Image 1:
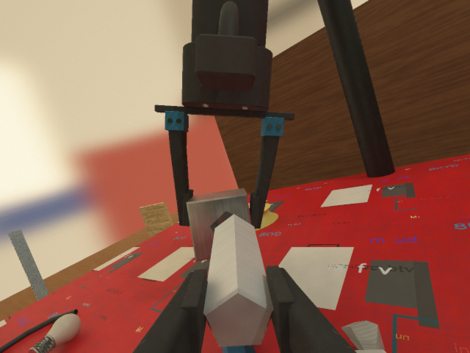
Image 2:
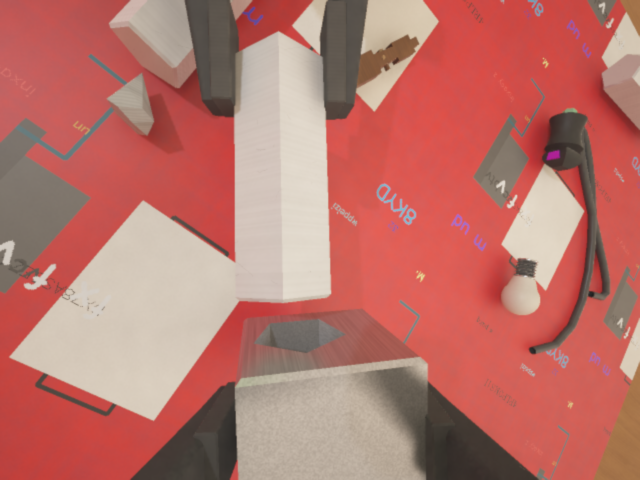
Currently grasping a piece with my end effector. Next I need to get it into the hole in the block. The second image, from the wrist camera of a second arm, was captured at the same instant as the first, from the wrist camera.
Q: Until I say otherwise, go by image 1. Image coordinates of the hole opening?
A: (228, 229)
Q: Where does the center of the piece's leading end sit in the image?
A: (234, 232)
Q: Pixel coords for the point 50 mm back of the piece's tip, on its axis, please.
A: (236, 269)
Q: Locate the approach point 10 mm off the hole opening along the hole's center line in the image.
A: (228, 233)
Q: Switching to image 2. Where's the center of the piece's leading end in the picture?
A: (284, 297)
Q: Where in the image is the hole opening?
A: (299, 333)
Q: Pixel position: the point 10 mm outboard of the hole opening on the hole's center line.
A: (298, 306)
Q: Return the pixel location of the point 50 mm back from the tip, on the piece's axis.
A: (281, 162)
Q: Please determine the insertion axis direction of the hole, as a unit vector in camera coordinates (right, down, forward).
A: [0.02, 1.00, 0.07]
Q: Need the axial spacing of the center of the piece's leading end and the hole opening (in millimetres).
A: 14 mm
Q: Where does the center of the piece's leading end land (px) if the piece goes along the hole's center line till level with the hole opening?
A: (285, 335)
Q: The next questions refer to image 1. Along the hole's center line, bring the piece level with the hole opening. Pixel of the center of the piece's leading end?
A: (234, 227)
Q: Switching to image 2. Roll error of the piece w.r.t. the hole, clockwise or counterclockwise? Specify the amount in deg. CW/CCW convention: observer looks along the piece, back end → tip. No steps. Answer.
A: Clockwise, 6 deg
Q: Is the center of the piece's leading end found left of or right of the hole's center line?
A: Left
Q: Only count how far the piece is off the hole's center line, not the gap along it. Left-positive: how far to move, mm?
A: -5 mm
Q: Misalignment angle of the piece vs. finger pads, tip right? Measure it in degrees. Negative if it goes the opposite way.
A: 0
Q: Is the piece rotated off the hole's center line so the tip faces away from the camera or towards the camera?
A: Towards
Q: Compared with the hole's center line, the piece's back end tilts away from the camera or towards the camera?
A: Away
